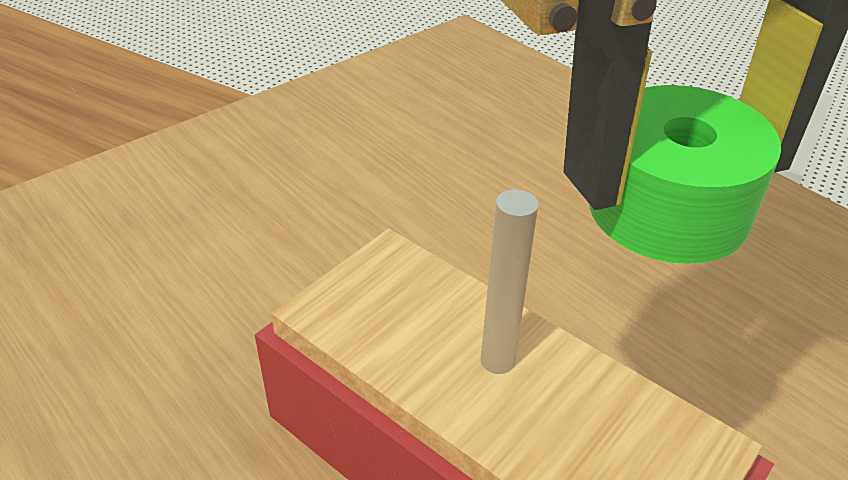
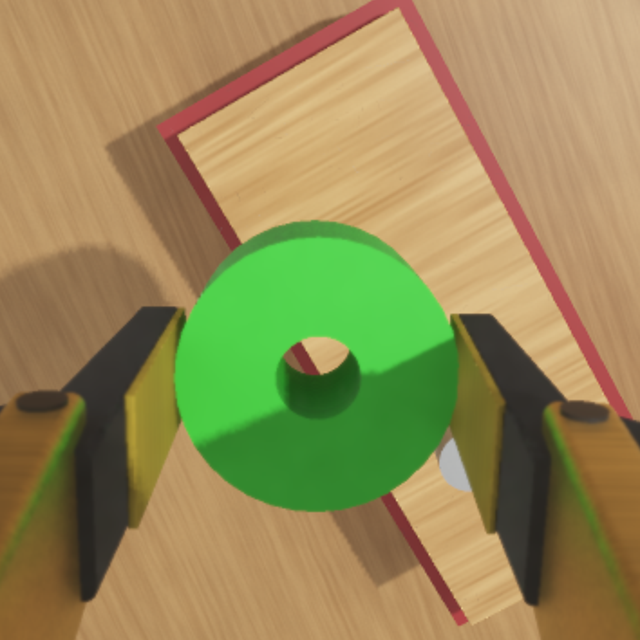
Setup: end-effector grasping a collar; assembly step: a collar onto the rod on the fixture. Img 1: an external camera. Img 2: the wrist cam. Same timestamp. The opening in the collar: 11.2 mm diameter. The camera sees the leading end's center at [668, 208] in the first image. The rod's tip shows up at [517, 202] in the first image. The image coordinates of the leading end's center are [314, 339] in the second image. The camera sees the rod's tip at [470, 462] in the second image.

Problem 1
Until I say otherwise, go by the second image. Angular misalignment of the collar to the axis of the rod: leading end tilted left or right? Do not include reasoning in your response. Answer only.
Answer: left
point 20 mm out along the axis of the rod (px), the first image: [525, 137]
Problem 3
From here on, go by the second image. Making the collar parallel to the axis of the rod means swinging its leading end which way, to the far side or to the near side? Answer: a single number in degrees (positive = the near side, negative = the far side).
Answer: 1
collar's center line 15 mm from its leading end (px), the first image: [682, 157]
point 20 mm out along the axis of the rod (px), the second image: [491, 514]
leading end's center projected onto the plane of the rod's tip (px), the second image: [315, 324]
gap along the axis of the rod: 10.0 mm
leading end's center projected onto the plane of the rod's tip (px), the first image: [659, 240]
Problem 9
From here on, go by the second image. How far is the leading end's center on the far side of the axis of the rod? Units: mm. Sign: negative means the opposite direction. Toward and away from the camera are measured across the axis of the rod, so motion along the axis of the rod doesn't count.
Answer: -30.1
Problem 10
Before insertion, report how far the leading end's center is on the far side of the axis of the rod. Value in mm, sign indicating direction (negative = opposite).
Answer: -30.1
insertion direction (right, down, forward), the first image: [-0.02, 0.75, 0.66]
